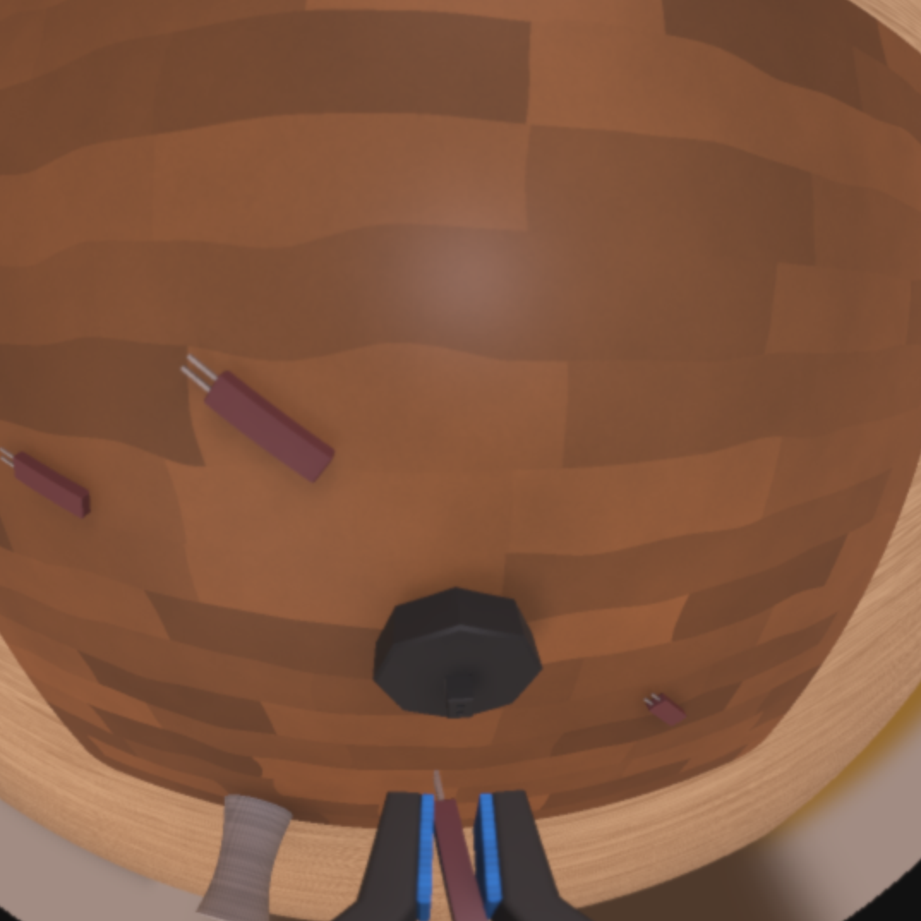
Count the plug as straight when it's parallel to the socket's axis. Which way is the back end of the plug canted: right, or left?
It's canted right.
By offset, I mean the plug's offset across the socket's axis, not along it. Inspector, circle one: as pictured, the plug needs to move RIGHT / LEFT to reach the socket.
Right
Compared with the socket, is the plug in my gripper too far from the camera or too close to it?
It's too close to the camera.
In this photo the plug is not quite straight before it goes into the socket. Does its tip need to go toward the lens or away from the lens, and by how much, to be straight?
Toward the lens, 6°
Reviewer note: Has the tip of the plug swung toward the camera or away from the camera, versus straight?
The tip has swung 6° away from the camera.
